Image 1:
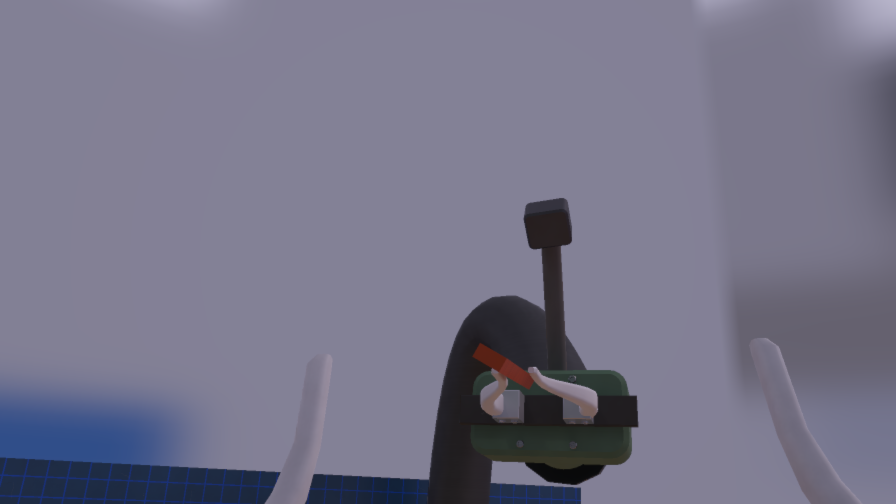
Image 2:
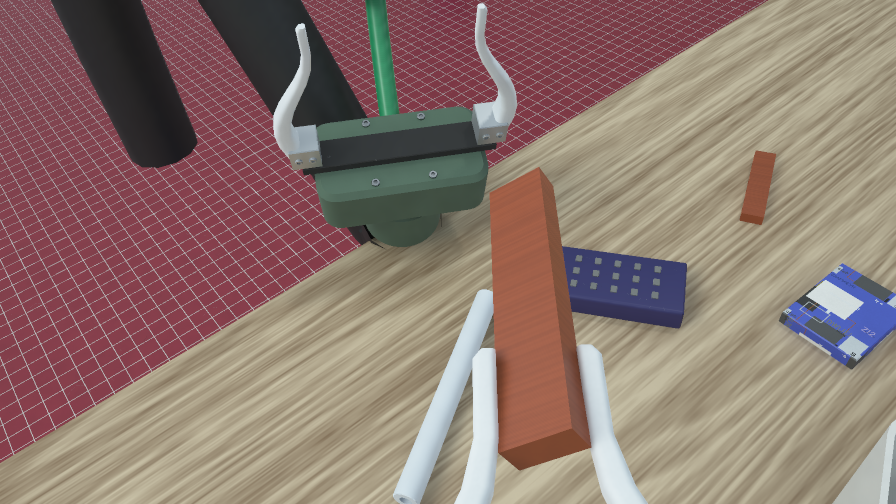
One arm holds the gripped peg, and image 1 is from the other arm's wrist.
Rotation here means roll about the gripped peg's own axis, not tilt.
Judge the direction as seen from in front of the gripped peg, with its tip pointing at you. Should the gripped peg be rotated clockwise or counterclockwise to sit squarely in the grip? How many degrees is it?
Counterclockwise, 30°

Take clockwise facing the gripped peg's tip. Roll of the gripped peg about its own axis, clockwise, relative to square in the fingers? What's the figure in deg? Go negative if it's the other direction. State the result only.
30

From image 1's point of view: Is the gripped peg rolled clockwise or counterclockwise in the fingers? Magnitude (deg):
Clockwise, 30°

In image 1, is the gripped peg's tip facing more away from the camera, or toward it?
Toward

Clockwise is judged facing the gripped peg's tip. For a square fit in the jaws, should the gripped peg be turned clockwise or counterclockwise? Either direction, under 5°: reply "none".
Counterclockwise
